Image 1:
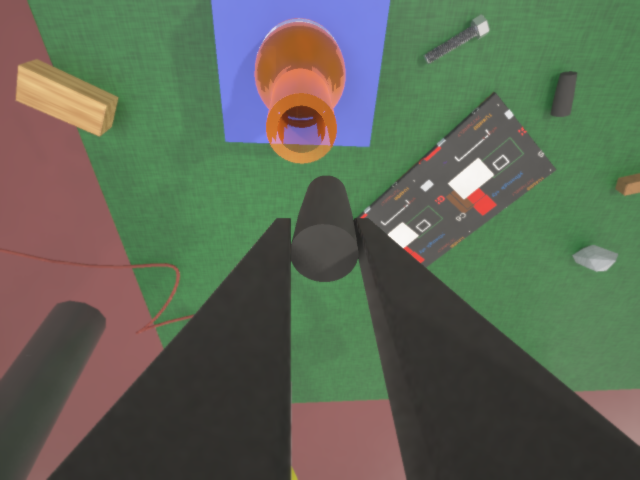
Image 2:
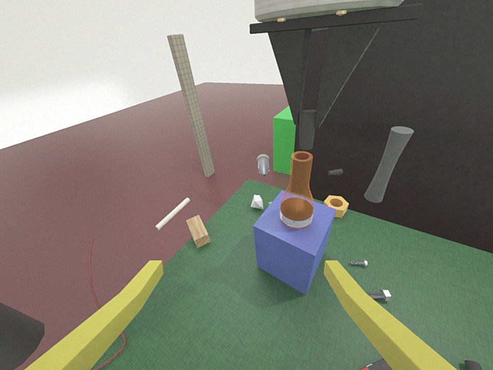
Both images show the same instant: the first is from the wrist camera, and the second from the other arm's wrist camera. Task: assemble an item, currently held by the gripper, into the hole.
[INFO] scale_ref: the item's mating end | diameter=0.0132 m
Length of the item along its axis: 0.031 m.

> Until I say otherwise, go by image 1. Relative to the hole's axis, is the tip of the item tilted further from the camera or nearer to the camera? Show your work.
If it were straight, the item would be seen about 29° from end-on
It's seen about 23° from end-on
Its rear end leans 29 - 23 = 6° nearer to the camera, so its tip points further from the camera
Answer: Further
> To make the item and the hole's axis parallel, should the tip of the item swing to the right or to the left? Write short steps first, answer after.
Tip at (326, 194)
30 mm back along its center line: (324, 251)
If it were straight, that would be at (335, 263)
The difference has a component of 10.5 px to the left
At about 4.79 px/mm, that's 10.5 / 4.79 = 2.2 mm
Its rear end leans asin(2.2 / 30) = 4° that way, so its tip points to the right
Answer: Left
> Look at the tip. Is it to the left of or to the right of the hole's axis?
Right
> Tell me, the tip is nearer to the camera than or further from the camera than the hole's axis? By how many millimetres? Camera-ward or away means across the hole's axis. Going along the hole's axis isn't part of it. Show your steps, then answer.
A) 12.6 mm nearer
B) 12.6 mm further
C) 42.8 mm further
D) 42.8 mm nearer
Image 1: tip at (326, 194), hole at (301, 130)
Image 2: tip at (305, 147), hole at (301, 156)
Let g be the gap along the axis, d the offset away from image 1's camera, and s the offset to the right in image 1
s ≈ 5.5 mm
In image 1 it looks 17.0 mm out along the axis: 0.33 g + 0.94 d - 0.07 s = 17.0
In image 2 it looks 7.8 mm out along the axis: 0.87 g - 0.49 d - 0.11 s = 7.8
Solving: g = 16.8 mm, d = 12.6 mm
Answer: B
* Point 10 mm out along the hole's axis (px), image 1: (301, 143)
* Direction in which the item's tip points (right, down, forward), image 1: [0.03, -0.51, 0.86]
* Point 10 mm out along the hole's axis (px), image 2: (302, 147)
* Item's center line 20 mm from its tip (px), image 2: (307, 125)
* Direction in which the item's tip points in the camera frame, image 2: [0.10, 0.86, 0.51]
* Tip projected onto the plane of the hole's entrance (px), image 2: (304, 163)
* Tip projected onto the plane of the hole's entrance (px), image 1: (323, 168)
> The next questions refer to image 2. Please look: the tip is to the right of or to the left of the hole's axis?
Right
